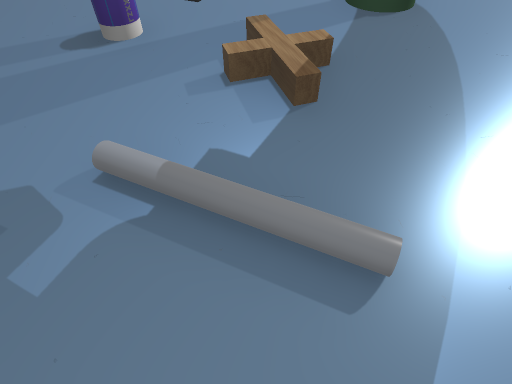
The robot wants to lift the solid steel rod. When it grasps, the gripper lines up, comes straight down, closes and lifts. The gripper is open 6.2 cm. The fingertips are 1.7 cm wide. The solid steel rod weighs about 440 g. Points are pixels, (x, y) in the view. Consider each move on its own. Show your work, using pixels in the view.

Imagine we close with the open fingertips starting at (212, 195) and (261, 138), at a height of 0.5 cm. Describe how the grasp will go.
Way in: a finger hits the solid steel rod at (221, 184).
Answer: A finger hits the solid steel rod on the way in.

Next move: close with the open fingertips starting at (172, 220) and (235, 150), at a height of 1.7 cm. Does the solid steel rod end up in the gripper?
Way in: clear.
The fingers overlap it by 0.3 cm from their tips.
They meet a corner or a slope.
That's too steep for friction to hold.
Answer: No.

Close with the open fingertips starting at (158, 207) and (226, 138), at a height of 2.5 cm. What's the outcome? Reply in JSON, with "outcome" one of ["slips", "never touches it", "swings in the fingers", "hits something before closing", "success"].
Way in: clear.
Between the pads: nothing. They close 0.5 cm short of it.
Answer: {"outcome": "never touches it"}

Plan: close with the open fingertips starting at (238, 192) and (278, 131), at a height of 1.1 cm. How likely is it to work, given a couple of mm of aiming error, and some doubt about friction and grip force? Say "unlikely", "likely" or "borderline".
Way in: a finger hits the solid steel rod at (220, 183).
Answer: unlikely

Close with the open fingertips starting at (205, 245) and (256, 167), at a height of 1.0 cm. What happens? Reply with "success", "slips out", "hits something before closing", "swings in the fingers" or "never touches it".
Way in: clear.
The fingers overlap it by 1.0 cm from their tips.
Width at the pads: 1.9 cm
Once gripped, the pads press on it head-on.
Weight: about 440 g
Center of mass: (229, 199), 0.4 cm horizontally from the middle of where it's gripped
The pads can hold that.
Answer: success
